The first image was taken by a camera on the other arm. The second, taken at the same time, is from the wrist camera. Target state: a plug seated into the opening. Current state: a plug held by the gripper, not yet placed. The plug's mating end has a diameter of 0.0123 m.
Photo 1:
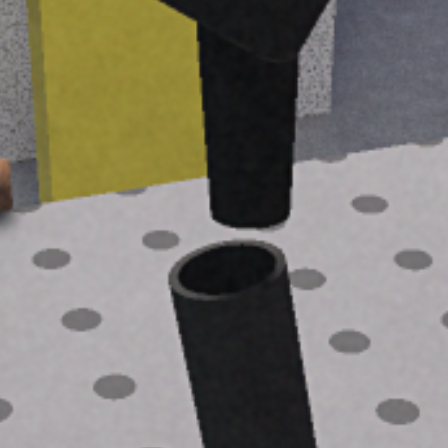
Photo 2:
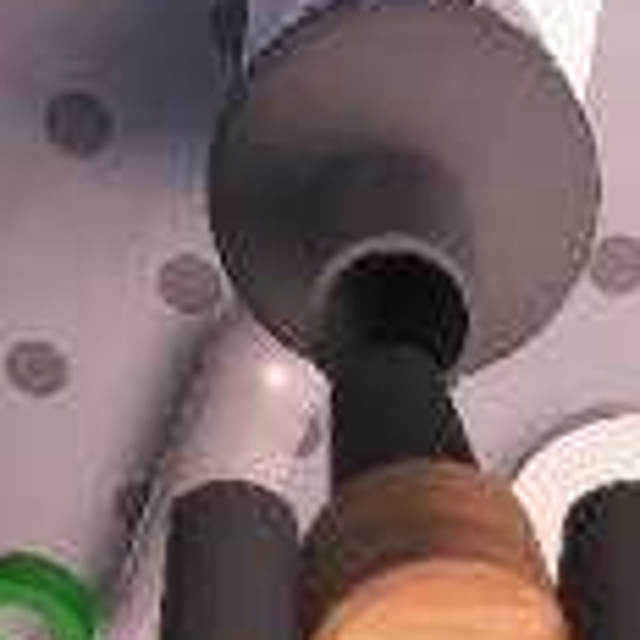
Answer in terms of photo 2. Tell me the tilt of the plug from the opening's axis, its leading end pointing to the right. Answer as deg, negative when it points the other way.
-6
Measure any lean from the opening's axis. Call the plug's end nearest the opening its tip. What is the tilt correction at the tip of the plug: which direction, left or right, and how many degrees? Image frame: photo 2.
Right, 6°
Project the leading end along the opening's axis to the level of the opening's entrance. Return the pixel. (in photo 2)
(390, 373)
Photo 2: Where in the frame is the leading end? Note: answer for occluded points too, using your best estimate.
(388, 400)
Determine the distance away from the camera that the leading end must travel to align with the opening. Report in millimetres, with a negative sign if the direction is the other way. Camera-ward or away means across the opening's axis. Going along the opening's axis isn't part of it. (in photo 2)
-5
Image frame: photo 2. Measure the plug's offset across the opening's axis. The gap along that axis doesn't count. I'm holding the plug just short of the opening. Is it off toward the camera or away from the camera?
It's off away from the camera.
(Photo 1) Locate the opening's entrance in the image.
(226, 268)
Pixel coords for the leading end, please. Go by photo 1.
(250, 213)
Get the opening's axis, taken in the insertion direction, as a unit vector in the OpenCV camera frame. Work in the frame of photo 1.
[0.17, 0.79, 0.59]
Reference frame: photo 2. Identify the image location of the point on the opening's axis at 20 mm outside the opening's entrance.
(389, 389)
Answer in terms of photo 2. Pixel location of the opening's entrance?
(393, 323)
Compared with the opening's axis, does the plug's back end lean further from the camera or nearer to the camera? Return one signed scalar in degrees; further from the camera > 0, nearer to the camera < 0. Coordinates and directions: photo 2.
7
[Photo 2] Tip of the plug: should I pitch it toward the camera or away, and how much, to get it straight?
Away, 7°
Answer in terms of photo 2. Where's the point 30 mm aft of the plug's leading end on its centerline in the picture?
(422, 578)
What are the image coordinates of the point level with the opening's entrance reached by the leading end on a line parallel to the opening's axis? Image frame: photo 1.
(260, 268)
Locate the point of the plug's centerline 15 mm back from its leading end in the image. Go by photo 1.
(249, 98)
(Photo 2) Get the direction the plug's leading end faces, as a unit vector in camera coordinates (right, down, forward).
[-0.10, -0.48, 0.87]
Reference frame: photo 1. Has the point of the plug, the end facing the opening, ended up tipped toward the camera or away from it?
Toward the camera
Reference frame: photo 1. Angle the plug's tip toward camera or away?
away
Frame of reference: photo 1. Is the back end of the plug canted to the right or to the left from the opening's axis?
Right
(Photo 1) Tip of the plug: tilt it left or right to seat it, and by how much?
Right by 9°
